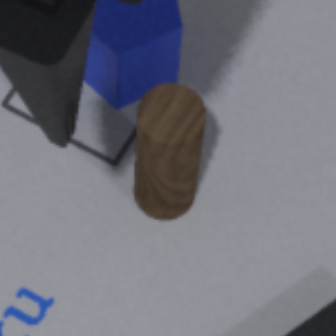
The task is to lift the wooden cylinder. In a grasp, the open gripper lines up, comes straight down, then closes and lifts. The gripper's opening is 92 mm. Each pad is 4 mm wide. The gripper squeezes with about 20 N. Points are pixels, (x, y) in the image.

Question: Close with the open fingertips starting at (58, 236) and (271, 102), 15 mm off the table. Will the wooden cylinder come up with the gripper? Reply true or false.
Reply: true
